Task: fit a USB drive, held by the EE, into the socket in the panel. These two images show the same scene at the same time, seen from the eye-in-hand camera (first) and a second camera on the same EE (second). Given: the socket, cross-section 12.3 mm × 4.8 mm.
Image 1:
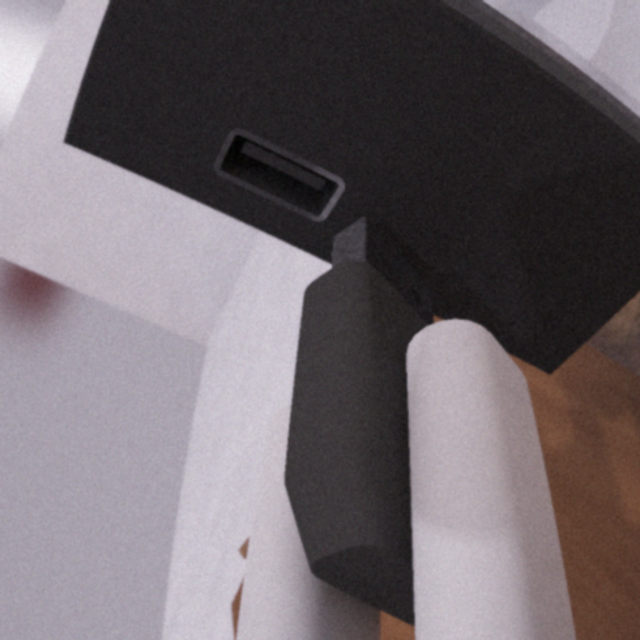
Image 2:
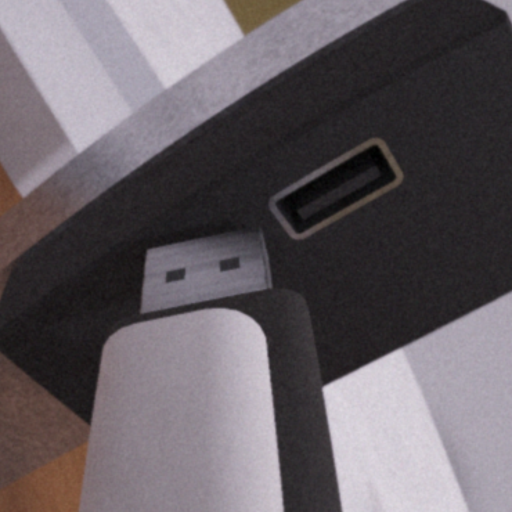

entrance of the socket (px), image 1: (278, 175)
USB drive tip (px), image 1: (382, 262)
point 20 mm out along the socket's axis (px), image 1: (238, 287)
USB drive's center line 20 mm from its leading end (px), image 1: (389, 390)
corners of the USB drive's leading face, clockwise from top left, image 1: (332, 236), (365, 213), (430, 286), (398, 305)
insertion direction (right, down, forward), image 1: [0.01, -0.72, 0.69]
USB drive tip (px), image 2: (207, 254)
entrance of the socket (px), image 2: (336, 190)
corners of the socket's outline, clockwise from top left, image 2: (273, 202), (376, 142), (398, 178), (297, 235)
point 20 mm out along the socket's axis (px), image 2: (379, 305)
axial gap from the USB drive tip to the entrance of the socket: 2 mm
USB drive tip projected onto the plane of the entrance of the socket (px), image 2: (207, 242)
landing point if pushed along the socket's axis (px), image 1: (383, 250)
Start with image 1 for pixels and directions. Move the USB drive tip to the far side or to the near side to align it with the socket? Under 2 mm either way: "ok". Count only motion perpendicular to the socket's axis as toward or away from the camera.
near side
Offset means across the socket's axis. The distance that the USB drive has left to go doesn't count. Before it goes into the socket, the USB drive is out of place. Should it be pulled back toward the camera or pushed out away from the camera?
Pulled back
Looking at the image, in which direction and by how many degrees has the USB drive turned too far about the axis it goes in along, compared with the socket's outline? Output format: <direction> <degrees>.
clockwise 22.0
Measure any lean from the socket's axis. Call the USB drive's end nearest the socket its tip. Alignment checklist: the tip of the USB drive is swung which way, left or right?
left
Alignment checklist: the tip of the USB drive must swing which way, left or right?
right
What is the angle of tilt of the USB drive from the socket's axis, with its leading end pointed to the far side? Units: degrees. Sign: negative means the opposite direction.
+1.6
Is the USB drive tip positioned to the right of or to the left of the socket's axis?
right
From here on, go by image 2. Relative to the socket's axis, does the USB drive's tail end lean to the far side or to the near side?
far side
